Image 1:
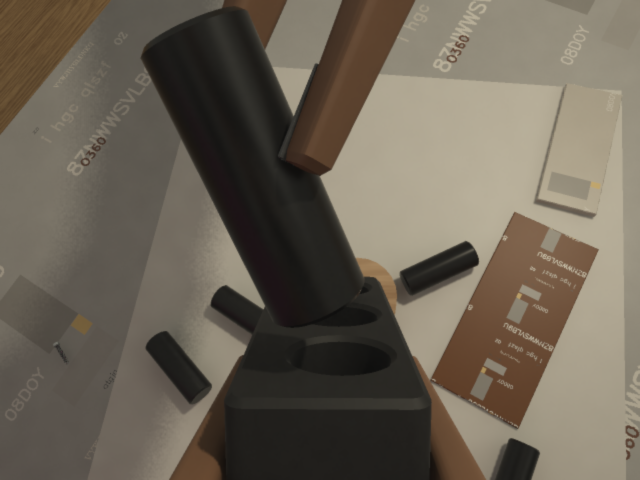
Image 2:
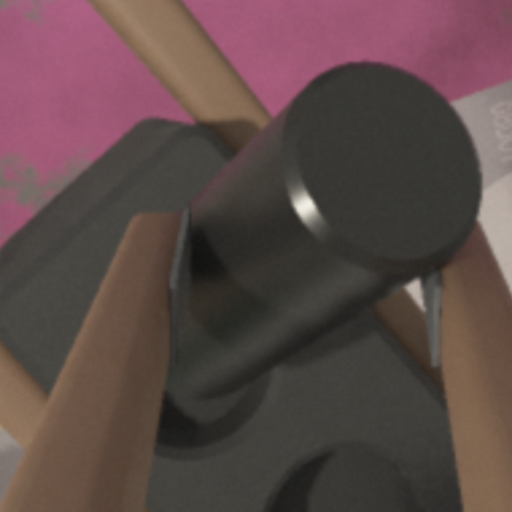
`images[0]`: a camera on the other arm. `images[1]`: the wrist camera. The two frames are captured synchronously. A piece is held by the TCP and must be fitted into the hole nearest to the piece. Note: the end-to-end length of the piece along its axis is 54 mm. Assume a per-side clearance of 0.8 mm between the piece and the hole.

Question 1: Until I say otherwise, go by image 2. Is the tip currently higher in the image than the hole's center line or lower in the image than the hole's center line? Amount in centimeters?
Higher, 0.76 cm

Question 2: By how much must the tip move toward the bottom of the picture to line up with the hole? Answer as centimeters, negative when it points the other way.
0.76

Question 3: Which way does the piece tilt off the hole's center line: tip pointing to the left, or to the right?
Left

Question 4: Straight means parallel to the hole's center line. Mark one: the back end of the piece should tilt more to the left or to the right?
left

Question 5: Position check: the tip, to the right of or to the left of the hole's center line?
Left

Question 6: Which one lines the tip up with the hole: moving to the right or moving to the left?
Right

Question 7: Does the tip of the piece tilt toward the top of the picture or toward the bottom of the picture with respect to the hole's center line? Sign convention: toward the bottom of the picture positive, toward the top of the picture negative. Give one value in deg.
22
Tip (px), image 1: (319, 301)
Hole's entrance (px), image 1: (340, 353)
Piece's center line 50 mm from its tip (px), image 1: (201, 50)
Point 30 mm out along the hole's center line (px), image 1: (341, 210)
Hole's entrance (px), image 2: (192, 361)
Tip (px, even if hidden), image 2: (196, 314)
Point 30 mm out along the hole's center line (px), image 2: (227, 414)
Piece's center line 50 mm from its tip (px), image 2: (372, 173)
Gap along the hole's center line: 1.28 cm
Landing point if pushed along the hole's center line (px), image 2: (183, 298)
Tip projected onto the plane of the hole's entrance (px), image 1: (319, 364)

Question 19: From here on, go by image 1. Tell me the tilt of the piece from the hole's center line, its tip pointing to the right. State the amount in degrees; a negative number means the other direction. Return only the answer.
23

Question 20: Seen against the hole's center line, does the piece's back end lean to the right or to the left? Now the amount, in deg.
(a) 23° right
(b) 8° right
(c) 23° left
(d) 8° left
c
